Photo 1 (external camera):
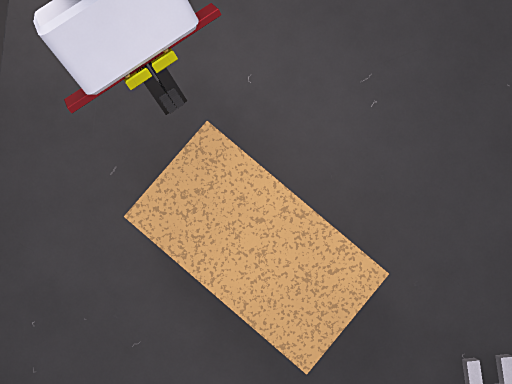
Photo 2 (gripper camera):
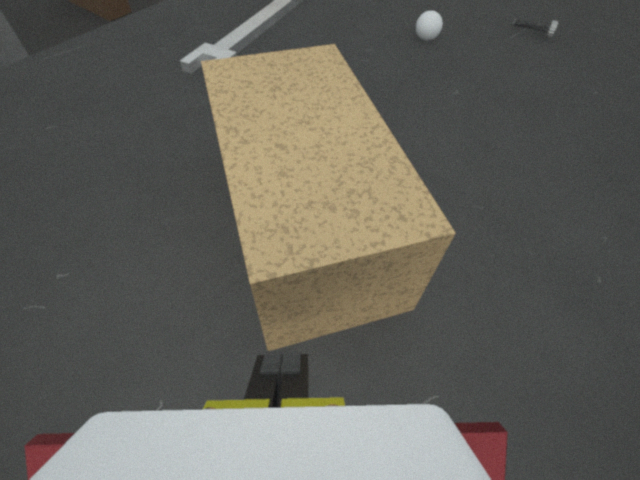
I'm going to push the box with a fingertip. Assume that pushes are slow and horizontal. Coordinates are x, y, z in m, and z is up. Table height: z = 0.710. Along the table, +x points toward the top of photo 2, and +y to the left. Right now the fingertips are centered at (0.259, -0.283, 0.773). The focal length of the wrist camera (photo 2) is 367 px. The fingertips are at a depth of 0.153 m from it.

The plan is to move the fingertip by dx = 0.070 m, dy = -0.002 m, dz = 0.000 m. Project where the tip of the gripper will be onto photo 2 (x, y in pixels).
(293, 242)

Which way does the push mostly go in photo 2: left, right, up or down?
up

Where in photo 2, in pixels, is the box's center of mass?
(304, 182)

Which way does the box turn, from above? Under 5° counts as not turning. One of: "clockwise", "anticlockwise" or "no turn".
no turn
